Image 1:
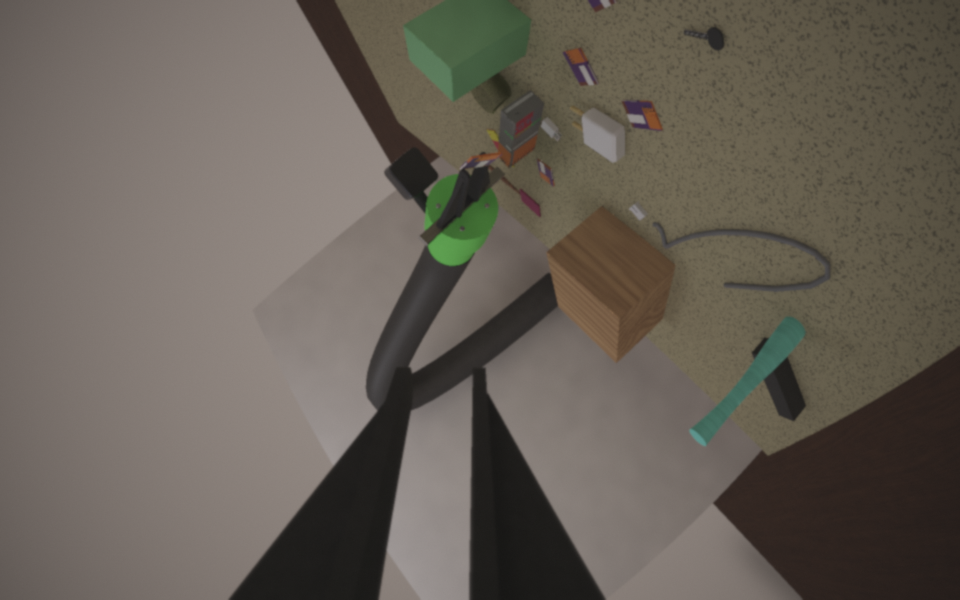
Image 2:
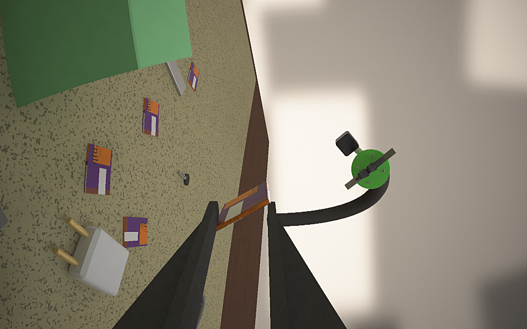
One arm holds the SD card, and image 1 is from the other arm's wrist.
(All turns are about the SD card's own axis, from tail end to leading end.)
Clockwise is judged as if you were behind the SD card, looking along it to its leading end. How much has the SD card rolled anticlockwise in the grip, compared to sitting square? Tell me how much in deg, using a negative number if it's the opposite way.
29

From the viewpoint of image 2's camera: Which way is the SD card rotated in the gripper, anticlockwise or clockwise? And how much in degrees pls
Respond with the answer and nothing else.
anticlockwise, 29 degrees

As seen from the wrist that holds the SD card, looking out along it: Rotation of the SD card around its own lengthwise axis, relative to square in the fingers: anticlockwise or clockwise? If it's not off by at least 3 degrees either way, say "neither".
anticlockwise

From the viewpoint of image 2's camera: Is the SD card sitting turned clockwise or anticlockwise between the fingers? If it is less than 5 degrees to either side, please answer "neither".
anticlockwise
